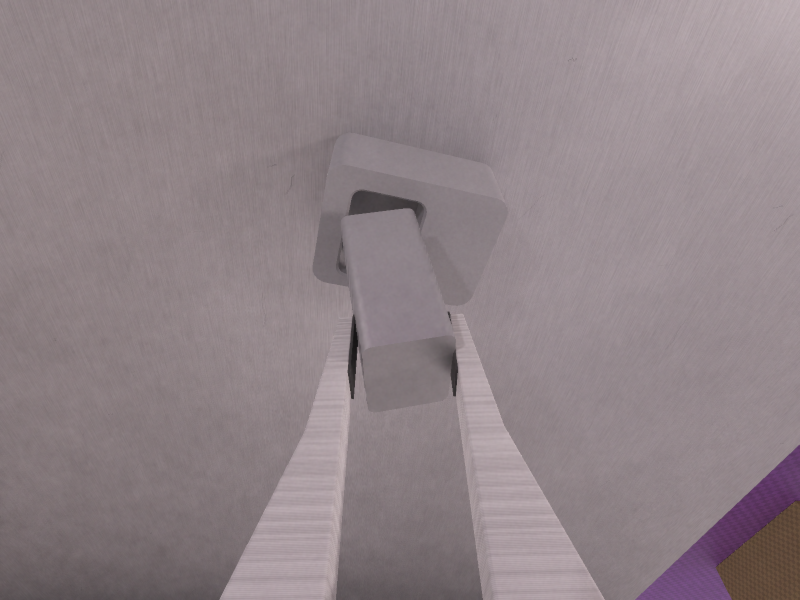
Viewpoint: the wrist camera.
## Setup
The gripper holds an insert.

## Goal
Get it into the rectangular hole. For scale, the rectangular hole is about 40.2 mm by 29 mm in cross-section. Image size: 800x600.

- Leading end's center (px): x=379, y=251
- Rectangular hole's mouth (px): x=379, y=241
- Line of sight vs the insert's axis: 44°
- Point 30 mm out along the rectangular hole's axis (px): x=378, y=285
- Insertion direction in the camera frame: [-0.02, -0.62, 0.78]
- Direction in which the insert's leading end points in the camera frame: [-0.18, -0.74, 0.64]
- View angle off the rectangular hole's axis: 32°
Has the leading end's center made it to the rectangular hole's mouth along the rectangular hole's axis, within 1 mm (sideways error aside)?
No
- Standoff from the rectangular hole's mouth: 12.1 mm
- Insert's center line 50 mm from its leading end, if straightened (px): x=377, y=341
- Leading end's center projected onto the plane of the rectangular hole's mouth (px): x=380, y=234
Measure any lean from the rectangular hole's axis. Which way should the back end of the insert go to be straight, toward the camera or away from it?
Toward the camera, by 10°.
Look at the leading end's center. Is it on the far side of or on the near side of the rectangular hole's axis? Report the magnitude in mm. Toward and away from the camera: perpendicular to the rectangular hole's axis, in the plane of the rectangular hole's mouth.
Near side, 3.1 mm
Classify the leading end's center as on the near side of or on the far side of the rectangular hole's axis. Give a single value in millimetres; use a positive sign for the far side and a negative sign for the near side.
-3.1
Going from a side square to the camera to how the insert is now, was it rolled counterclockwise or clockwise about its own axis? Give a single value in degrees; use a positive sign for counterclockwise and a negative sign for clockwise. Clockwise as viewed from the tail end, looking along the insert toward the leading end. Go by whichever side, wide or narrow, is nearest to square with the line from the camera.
-7
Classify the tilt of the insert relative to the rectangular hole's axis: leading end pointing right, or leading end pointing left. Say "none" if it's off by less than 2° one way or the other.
Left
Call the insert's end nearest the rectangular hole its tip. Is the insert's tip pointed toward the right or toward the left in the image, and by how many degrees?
Toward the left, 10°
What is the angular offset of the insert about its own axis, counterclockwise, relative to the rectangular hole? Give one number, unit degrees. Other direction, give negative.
15
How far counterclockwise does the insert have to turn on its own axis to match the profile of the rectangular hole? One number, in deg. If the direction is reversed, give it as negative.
-15
